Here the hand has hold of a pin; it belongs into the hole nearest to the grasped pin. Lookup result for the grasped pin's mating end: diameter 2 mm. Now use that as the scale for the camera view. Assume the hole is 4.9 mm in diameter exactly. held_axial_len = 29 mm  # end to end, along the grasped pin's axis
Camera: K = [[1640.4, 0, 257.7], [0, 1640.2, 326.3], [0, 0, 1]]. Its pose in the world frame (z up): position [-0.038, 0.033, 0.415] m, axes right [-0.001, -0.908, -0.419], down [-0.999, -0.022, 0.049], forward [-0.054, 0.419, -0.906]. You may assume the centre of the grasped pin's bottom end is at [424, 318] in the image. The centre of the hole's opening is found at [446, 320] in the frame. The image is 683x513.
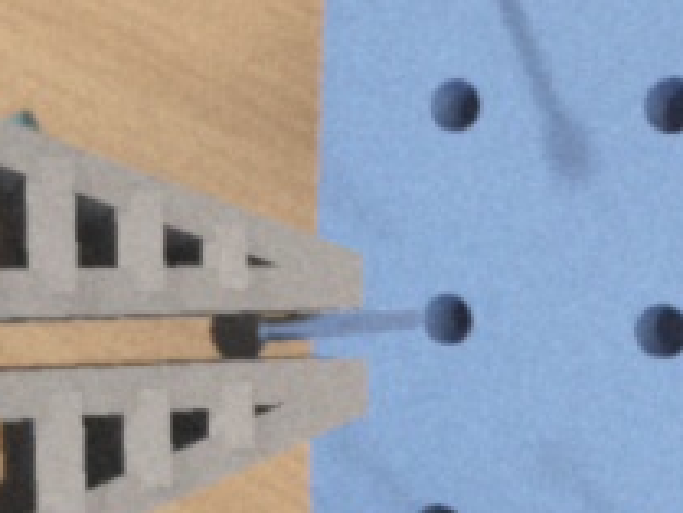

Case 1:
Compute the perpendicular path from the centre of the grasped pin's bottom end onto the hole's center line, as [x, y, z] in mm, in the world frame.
[-0.9, 2.6, 0.0]
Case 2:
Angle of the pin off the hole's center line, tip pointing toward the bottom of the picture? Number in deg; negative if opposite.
2
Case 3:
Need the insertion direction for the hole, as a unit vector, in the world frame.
[0.00, 0.00, -1.00]
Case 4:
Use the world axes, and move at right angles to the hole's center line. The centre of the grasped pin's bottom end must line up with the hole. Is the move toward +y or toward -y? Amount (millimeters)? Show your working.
Move toward the bottom of the picture ≈ 0.5 mm, along [-0.99, -0.15, 0.00]
Move further from the camera ≈ 2.7 mm, along [-0.15, 0.99, 0.00]
y: 0.5 × -0.15 + 2.7 × 0.99 = 2.6 mm
Answer: +y, 2.6 mm
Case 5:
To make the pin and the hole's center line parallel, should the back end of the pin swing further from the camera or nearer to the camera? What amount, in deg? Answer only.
nearer, 8°
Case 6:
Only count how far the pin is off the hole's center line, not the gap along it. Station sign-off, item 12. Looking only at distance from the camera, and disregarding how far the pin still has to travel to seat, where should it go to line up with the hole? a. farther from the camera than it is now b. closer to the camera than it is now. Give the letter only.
a
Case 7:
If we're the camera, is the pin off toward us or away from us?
toward us
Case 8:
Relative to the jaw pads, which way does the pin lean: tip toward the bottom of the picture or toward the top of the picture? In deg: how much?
up, 1°
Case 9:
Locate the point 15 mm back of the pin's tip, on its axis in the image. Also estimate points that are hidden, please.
[335, 324]
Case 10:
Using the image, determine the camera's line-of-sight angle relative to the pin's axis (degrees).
28°
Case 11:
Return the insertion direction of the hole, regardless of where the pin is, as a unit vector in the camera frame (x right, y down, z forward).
[0.42, -0.05, 0.91]
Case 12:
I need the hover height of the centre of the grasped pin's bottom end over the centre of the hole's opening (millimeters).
13.9 mm
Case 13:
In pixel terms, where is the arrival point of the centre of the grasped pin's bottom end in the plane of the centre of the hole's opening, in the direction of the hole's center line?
[472, 311]
